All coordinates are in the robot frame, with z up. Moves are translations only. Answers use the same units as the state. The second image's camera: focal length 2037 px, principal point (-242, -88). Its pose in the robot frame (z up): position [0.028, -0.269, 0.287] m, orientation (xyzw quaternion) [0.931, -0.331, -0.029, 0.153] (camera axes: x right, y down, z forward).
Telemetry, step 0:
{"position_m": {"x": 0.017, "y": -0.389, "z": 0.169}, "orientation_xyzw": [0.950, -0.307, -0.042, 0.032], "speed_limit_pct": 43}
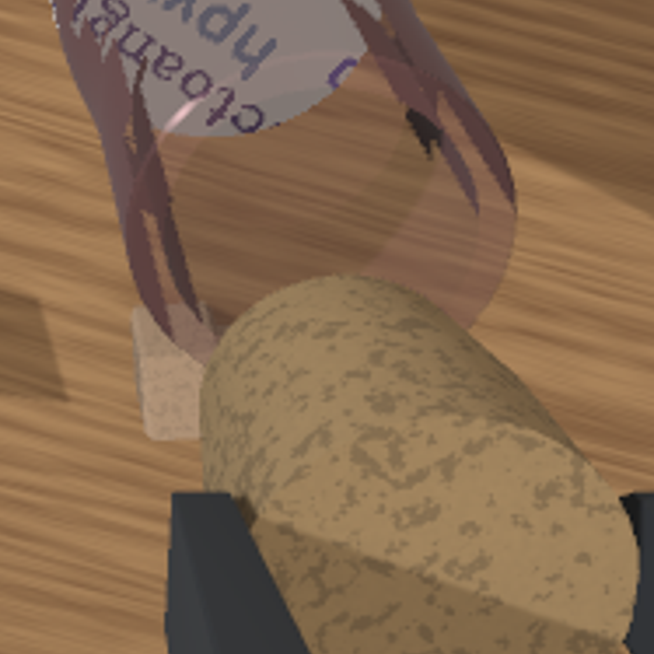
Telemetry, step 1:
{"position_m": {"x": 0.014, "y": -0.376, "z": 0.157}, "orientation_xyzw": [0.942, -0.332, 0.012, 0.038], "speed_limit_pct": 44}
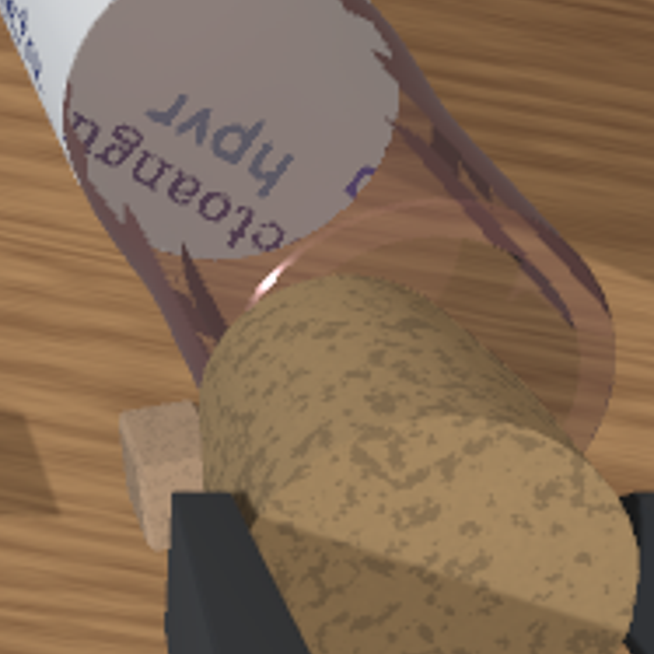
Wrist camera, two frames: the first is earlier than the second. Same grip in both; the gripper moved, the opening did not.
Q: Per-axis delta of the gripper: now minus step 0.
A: {"x": -0.003, "y": 0.013, "z": -0.012}
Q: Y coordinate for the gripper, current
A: -0.376 m
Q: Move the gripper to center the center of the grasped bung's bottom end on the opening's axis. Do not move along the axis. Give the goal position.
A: {"x": 0.020, "y": -0.381, "z": 0.157}
